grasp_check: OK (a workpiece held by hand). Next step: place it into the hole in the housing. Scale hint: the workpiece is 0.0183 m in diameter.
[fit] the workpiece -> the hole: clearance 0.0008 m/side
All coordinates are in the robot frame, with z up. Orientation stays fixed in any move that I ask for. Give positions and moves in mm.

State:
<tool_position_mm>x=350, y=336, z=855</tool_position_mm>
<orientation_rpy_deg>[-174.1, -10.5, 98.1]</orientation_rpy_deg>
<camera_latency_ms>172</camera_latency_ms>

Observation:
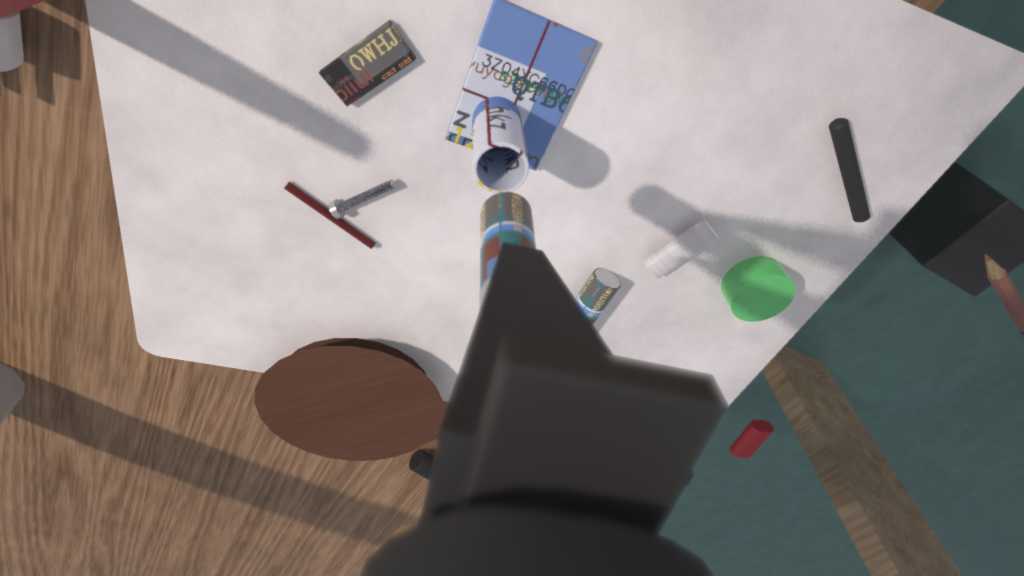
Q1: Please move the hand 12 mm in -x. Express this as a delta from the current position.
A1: x=-12, y=0, z=0
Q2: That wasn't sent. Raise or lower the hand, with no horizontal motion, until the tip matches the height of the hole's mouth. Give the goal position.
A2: x=350, y=336, z=821
